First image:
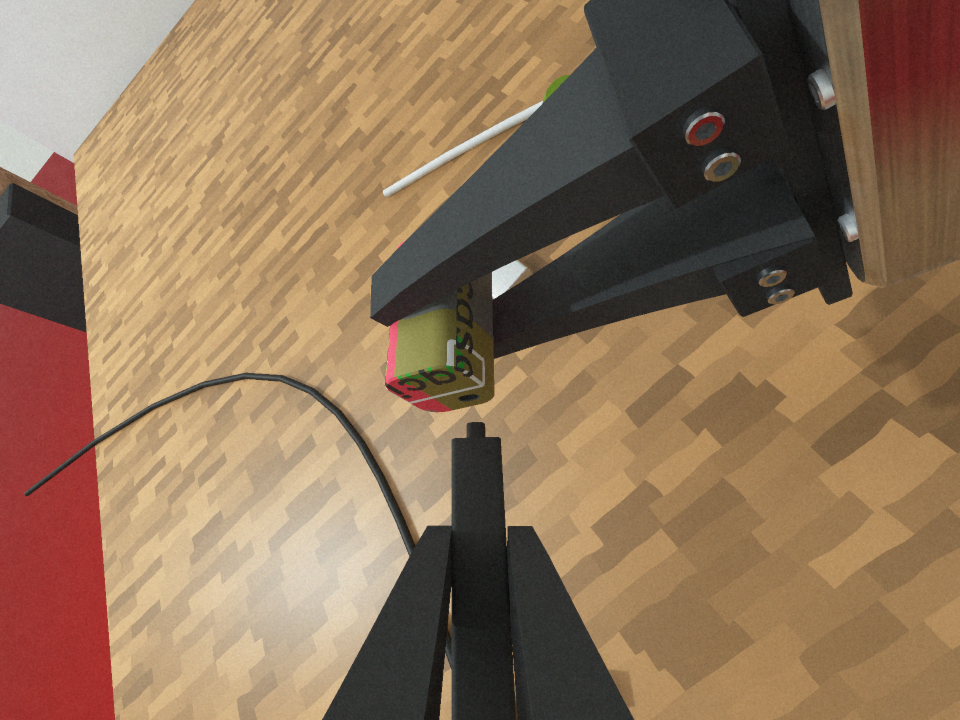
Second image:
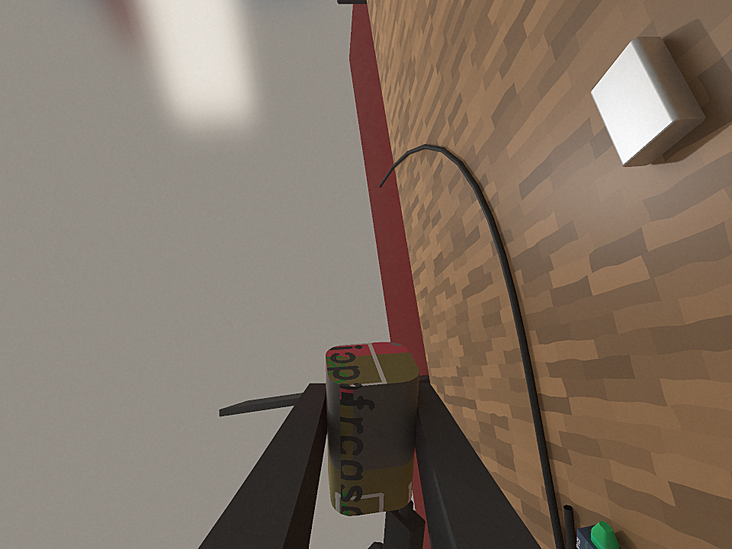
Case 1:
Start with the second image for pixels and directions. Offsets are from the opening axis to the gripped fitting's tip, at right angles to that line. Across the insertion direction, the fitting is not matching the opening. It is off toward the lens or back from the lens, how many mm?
Back from the lens, 2 mm.
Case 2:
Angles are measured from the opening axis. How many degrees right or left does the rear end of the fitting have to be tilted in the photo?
2° right.
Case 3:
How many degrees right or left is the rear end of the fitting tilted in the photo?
2° left.
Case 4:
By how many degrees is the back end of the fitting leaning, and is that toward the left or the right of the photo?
2°, toward the left.
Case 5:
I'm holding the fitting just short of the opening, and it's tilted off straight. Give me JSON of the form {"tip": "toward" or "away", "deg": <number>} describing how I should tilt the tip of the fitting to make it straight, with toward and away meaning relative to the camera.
{"tip": "toward", "deg": 4}
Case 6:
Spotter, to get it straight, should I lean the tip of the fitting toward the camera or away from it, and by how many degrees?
Toward the camera, 4°
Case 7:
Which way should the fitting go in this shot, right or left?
It should go left.
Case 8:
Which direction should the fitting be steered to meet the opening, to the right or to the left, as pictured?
It should be steered to the left.
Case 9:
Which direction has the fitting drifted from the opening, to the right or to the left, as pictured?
It has drifted to the right.
